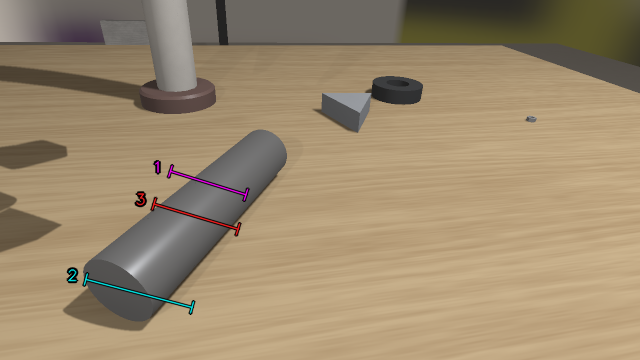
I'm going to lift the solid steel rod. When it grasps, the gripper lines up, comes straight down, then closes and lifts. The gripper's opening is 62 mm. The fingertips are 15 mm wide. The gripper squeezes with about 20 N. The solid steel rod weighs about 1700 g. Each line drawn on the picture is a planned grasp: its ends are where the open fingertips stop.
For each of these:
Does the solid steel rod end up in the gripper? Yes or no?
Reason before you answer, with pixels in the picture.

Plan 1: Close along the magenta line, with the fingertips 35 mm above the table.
Open fingertips: (170, 171) and (245, 194)
Way in: clear.
The fingers overlap it by 6 mm from their tips.
They meet a corner or a slope.
That's too steep for friction to hold.
Answer: No
